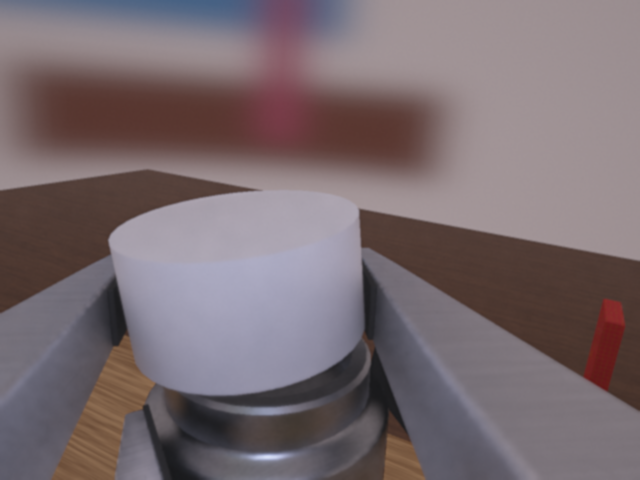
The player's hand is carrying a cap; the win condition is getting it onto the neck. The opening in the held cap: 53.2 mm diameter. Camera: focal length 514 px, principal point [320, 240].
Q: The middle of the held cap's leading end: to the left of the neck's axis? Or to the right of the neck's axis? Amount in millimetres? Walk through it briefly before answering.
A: Leading end at [251, 327], neck at [268, 347]
Gap along the axis ≈ 5.3 mm
Pushed straight on, it lands at [251, 346]
Its miss has a component of 16.5 px to the left
Scale that way ≈ 3.95 px/mm
Offset = 16.5 / 3.95 = 4.2 mm
Answer: Left, 4.2 mm

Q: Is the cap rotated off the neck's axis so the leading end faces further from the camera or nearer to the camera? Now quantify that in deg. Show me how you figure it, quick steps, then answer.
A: If it were straight, the cap would be seen about 63° from end-on
It's seen about 63° from end-on
Its tail end leans 63 - 63 = 0°
Answer: 0°

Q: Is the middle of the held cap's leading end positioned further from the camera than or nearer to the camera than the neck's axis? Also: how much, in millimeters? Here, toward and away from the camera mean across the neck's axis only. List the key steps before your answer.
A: Leading end at [251, 327], neck at [268, 347]
Gap along the axis ≈ 5.3 mm
Pushed straight on, it lands at [251, 346]
Its miss has a component of 1.5 px further from the camera
Scale that way ≈ 1.96 px/mm
Offset = 1.5 / 1.96 = 0.8 mm
Answer: Further, 0.8 mm

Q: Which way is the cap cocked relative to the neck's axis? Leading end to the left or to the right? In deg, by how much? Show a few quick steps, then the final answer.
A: Leading end at [251, 327]
20 mm back along its center line: [241, 253]
If it were straight, that would be at [251, 252]
The difference has a component of 9.2 px to the left
At about 4.2 px/mm, that's 9.2 / 4.2 = 2.2 mm
Its tail end leans asin(2.2 / 20) = 6° that way, so its leading end points to the right
Answer: Right, 6°

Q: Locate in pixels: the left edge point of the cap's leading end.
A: [136, 341]

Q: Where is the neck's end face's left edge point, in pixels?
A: [167, 350]

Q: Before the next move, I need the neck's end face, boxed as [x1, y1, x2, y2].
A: [166, 305, 366, 407]

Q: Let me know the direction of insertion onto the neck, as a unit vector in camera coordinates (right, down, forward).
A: [-0.03, 0.95, 0.30]

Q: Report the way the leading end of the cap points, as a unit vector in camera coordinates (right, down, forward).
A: [0.08, 0.95, 0.32]

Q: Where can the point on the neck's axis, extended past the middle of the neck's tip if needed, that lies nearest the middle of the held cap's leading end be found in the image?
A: [268, 328]
